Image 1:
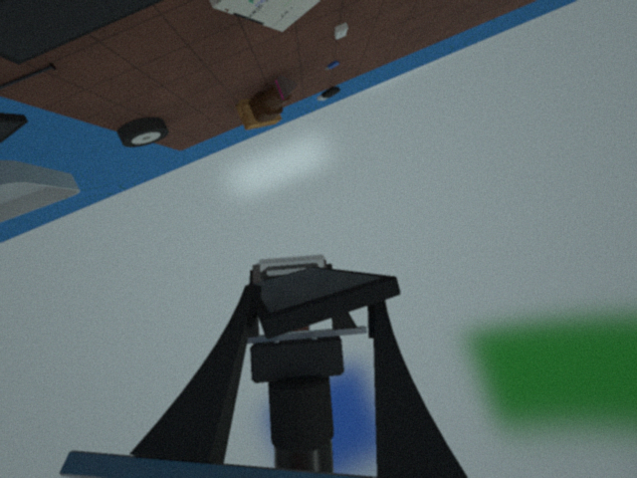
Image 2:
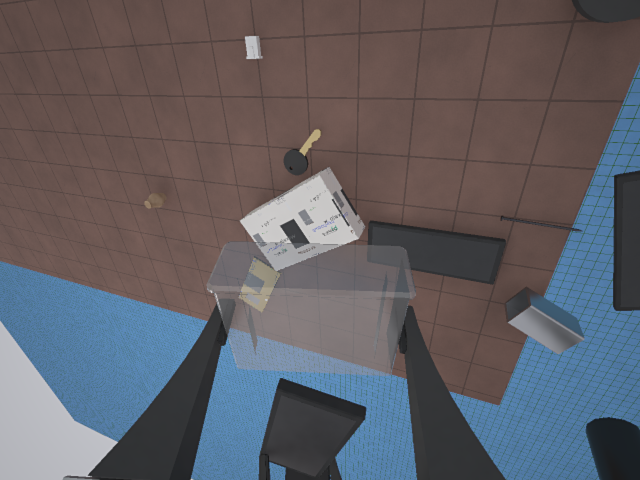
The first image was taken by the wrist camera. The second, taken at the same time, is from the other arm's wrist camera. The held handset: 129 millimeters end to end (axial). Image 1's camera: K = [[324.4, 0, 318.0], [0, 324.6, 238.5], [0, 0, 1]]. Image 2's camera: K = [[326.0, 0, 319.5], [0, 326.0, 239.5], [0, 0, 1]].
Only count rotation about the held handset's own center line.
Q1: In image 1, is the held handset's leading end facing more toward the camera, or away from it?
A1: Away
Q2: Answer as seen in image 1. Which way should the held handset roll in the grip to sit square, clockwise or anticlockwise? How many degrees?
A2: Clockwise, 18°
